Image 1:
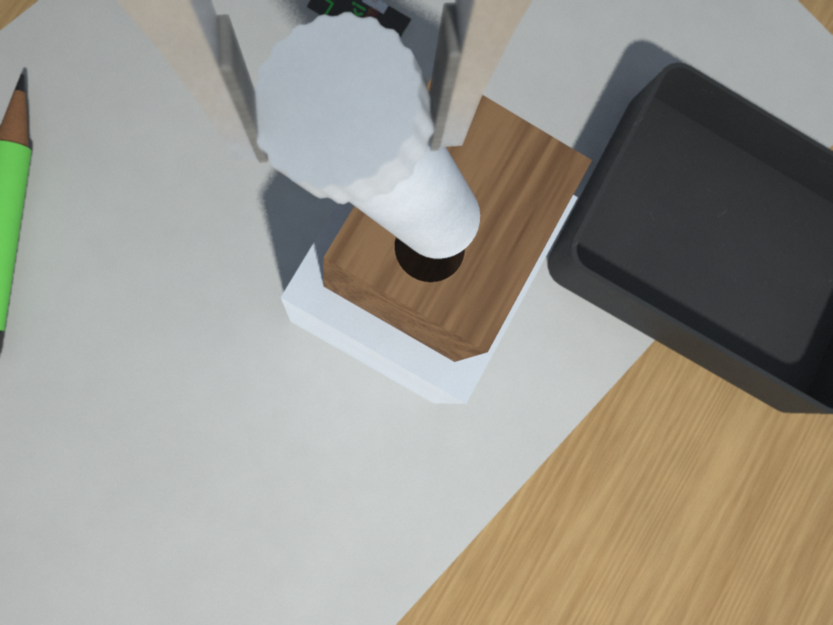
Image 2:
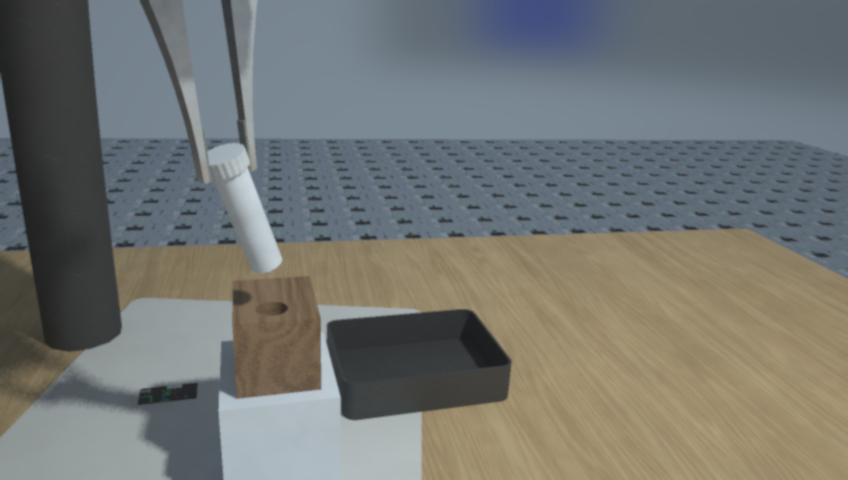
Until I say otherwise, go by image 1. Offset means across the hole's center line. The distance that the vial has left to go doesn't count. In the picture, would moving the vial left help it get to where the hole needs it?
No

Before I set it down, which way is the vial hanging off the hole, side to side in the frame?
Left

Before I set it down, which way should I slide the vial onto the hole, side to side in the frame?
Right

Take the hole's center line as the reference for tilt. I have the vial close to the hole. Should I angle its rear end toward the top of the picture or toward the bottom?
Top

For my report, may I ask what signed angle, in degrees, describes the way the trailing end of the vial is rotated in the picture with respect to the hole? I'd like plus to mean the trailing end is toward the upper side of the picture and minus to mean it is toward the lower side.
-2°

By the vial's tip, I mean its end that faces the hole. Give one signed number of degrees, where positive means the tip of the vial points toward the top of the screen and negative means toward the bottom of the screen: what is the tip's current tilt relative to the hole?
2

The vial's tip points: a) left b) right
b

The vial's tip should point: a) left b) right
a

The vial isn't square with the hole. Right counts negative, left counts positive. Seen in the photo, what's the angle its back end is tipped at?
20°
